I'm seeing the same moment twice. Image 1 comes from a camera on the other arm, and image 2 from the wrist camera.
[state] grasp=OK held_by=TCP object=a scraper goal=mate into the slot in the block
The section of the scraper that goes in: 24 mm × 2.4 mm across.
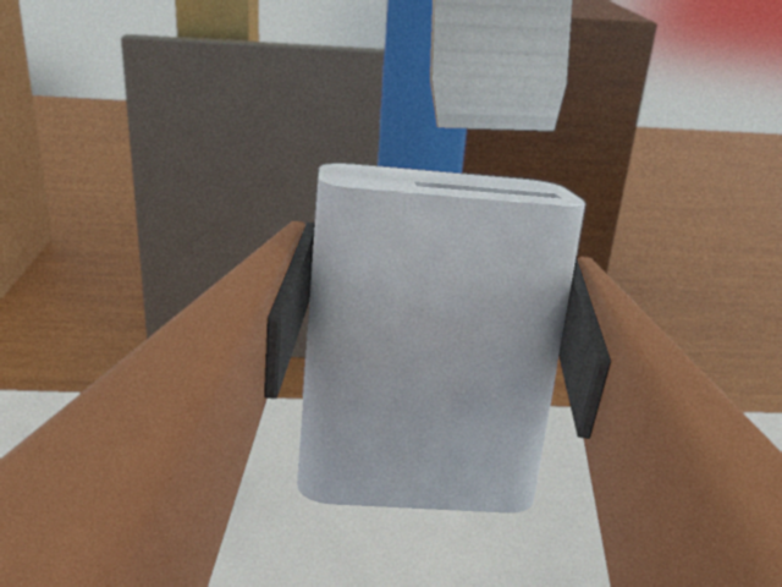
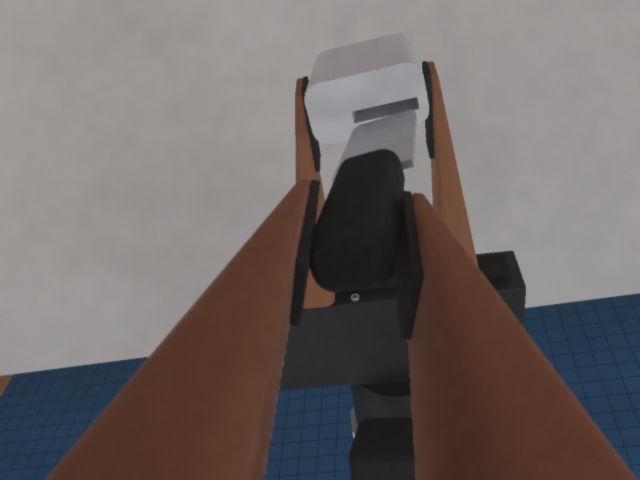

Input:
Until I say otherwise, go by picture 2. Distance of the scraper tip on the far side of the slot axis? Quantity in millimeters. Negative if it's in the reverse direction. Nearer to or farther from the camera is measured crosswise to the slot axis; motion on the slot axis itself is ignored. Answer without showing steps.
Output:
0

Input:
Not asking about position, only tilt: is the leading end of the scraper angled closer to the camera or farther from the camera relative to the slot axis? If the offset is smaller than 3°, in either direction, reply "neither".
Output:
Farther

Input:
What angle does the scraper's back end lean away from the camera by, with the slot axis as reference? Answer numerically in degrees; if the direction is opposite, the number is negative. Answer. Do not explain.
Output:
-5

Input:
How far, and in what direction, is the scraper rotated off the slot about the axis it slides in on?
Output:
5 degrees counterclockwise

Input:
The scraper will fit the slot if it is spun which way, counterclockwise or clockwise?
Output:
clockwise

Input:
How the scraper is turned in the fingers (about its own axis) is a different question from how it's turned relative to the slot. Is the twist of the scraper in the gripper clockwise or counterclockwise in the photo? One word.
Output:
counterclockwise

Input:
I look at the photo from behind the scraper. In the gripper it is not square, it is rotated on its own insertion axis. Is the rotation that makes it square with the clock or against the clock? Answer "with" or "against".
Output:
with

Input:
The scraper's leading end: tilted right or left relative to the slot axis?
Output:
Right
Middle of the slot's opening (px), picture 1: (487, 190)
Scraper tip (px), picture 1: (495, 128)
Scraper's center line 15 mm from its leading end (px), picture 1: (500, 40)
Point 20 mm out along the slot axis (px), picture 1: (502, 76)
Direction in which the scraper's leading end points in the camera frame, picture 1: [-0.03, 0.98, 0.21]
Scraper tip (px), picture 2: (385, 118)
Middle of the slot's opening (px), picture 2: (385, 110)
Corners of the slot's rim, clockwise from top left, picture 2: (351, 111), (417, 96), (419, 108), (354, 123)
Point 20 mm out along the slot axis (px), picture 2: (386, 126)
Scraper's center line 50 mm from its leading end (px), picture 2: (376, 154)
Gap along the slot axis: 11 mm
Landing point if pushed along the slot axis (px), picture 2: (385, 110)
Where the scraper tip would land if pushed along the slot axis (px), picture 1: (487, 189)
